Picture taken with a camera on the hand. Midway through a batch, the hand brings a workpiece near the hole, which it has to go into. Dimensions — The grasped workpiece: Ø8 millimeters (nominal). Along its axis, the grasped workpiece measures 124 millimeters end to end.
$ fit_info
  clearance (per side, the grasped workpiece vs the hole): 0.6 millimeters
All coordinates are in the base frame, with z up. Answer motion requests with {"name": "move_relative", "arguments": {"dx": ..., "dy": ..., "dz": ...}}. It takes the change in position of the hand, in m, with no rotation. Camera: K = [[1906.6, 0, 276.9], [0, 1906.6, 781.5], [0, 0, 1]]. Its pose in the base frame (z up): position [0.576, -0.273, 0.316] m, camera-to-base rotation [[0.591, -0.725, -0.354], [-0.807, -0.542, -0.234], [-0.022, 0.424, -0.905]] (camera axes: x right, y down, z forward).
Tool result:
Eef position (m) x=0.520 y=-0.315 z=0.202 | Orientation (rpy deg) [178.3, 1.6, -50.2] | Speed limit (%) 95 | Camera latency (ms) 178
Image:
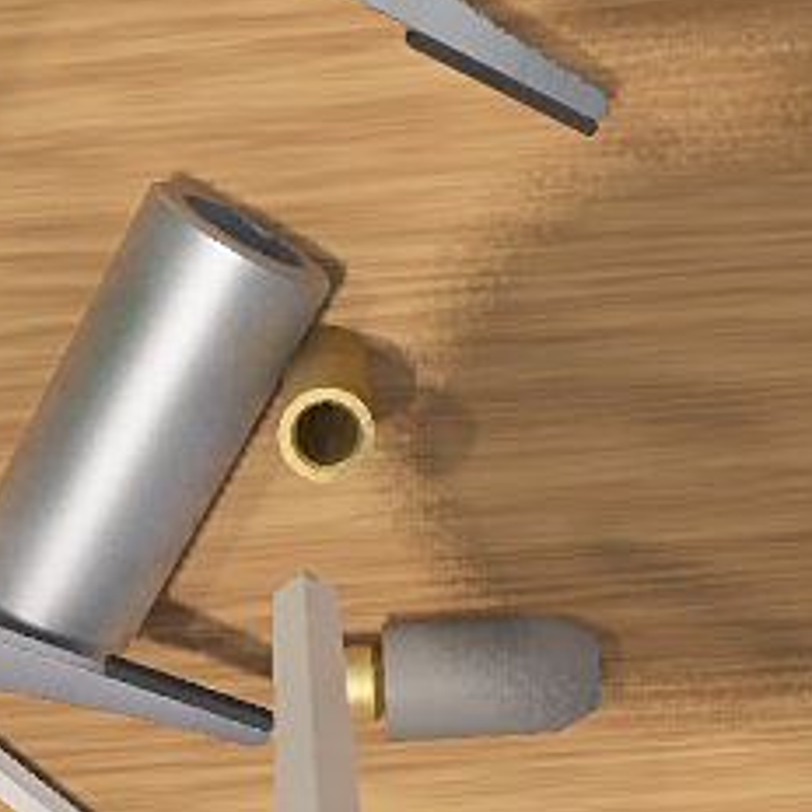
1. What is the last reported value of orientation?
[178.3, 1.6, -50.2]

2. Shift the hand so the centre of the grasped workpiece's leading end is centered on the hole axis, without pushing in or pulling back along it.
{"name": "move_relative", "arguments": {"dx": 0.001, "dy": -0.002, "dz": 0.000}}
